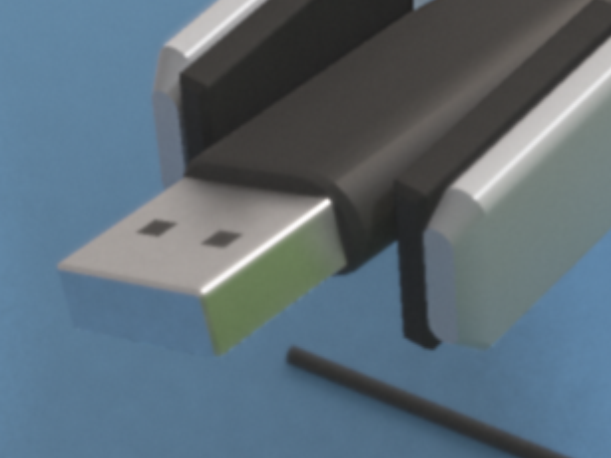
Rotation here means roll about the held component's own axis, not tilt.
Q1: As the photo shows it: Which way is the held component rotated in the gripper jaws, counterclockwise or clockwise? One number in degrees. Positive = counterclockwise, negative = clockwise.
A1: 19
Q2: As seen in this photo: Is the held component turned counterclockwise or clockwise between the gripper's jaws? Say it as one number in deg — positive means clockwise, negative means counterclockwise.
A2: -19
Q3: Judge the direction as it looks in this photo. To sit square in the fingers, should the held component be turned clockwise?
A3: yes
